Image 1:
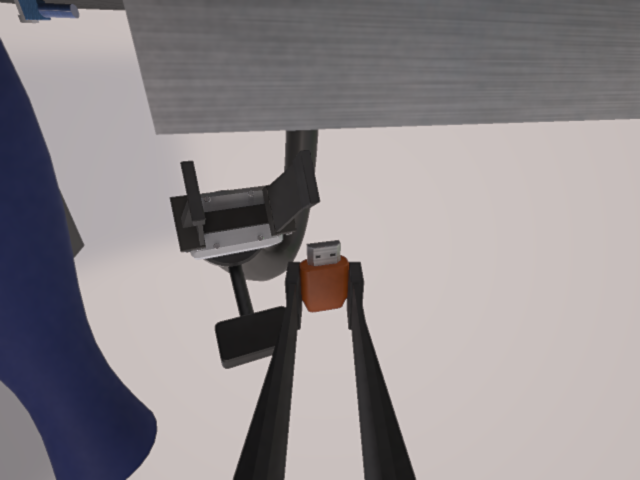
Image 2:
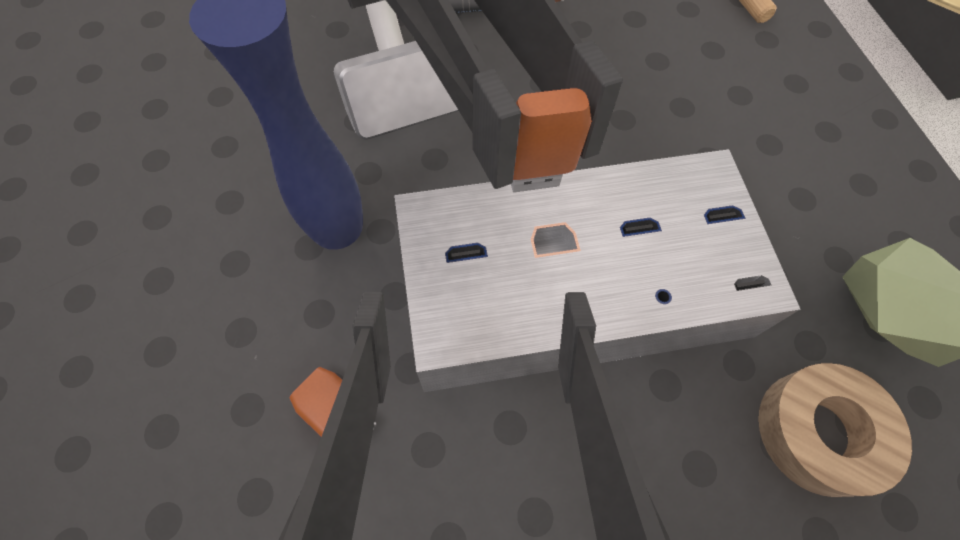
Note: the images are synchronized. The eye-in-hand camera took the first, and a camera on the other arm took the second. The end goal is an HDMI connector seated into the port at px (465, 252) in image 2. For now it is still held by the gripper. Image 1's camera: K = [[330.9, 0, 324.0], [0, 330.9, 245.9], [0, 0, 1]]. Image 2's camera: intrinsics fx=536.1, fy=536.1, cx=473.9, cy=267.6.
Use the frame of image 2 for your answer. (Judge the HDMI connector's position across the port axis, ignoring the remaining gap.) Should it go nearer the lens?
No
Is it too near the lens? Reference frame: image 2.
Yes
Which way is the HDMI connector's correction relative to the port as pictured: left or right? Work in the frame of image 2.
Left
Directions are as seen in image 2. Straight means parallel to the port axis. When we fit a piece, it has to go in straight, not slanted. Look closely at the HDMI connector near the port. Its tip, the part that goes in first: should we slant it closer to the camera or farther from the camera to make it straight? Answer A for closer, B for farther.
B
